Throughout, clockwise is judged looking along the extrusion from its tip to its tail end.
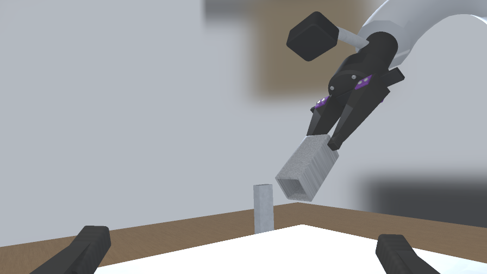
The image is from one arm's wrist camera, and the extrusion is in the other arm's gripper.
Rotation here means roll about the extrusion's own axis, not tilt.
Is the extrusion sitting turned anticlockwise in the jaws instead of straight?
no
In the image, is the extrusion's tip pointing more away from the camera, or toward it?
toward
